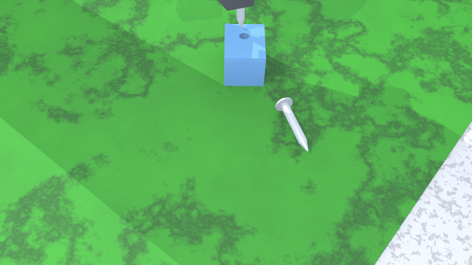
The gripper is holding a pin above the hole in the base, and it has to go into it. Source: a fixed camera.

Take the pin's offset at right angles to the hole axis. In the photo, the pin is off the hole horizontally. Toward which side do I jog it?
The right side

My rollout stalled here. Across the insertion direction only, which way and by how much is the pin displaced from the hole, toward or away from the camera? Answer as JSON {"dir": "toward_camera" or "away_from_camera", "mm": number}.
{"dir": "away_from_camera", "mm": 2.4}

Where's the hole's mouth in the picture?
[244, 35]

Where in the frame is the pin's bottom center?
[241, 27]

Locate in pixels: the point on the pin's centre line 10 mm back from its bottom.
[240, 13]

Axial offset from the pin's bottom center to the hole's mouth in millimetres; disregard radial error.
3.4 mm

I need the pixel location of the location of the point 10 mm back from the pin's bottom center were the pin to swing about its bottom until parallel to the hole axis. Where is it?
[241, 13]

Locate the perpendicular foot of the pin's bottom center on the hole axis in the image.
[244, 30]

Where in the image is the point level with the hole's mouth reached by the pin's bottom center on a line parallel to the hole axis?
[240, 32]

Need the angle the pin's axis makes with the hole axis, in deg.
3
